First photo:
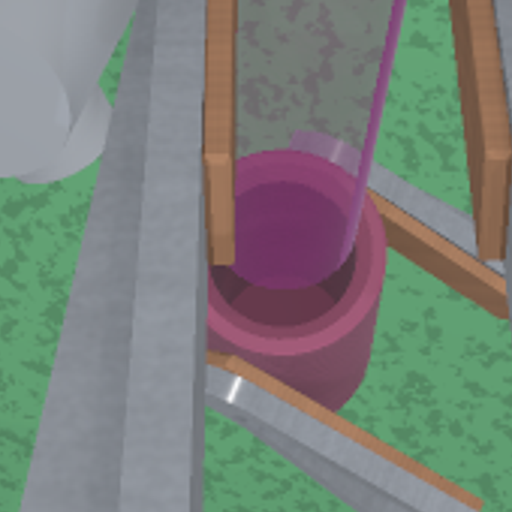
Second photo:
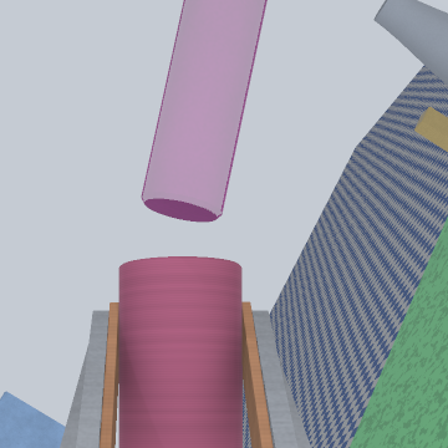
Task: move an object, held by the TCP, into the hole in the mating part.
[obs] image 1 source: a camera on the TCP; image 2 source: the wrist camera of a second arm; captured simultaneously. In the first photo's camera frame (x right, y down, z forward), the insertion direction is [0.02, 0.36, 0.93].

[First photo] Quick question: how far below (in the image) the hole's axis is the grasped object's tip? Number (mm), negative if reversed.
-0.1

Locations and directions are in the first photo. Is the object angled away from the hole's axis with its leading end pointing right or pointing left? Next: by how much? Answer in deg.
4° left

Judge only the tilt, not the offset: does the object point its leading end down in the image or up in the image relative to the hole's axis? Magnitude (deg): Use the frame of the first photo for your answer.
11° down
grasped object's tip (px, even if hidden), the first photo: [281, 224]
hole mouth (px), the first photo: [282, 249]
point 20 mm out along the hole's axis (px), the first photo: [281, 204]
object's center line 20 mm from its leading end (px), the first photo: [294, 138]
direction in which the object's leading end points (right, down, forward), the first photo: [-0.05, 0.54, 0.84]
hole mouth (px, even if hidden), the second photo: [180, 266]
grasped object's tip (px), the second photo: [180, 210]
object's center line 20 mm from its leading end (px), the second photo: [201, 112]
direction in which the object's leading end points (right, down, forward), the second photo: [-0.21, 0.98, -0.06]
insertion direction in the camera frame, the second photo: [0.00, 1.00, -0.04]
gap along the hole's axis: 11.0 mm
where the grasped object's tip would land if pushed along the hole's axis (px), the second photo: [180, 266]
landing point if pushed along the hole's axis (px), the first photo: [282, 248]

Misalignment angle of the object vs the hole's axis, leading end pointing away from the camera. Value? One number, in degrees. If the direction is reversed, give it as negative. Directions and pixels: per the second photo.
-1

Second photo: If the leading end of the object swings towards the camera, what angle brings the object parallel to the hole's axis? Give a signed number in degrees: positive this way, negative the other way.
-1
